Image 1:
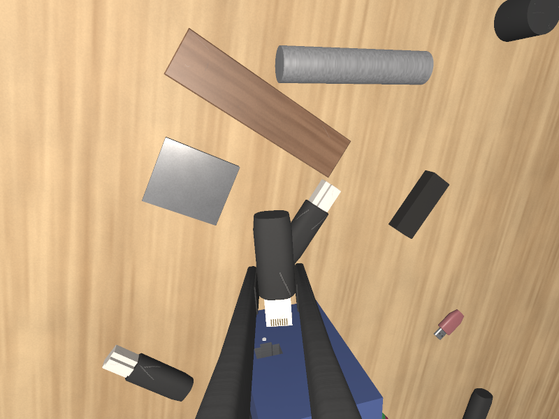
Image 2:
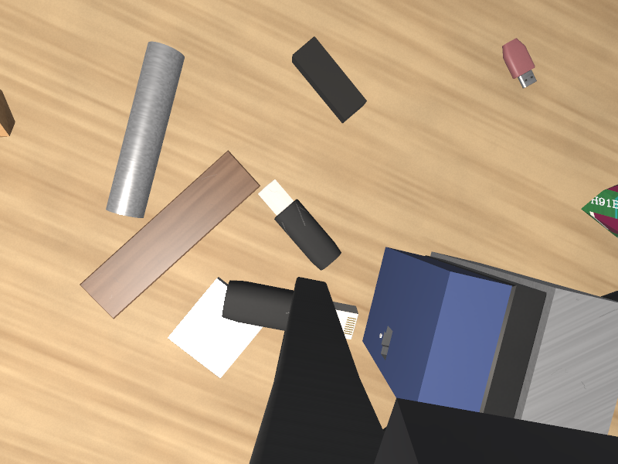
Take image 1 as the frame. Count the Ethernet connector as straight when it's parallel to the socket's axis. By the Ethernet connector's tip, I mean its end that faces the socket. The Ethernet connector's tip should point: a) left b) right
a
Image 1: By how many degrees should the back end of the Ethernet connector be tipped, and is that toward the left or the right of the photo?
2°, toward the right.
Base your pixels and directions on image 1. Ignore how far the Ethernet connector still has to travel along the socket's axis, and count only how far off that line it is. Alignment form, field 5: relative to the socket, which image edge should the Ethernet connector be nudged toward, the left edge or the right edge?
Left edge
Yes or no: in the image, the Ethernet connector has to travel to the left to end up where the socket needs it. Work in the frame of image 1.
Yes
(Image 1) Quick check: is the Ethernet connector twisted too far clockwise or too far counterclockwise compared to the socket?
clockwise
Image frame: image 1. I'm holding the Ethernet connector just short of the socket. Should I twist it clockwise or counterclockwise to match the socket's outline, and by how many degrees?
Counterclockwise, 14 degrees.
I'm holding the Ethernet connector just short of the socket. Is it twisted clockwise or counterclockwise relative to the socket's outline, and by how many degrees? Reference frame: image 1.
Clockwise, 14 degrees.
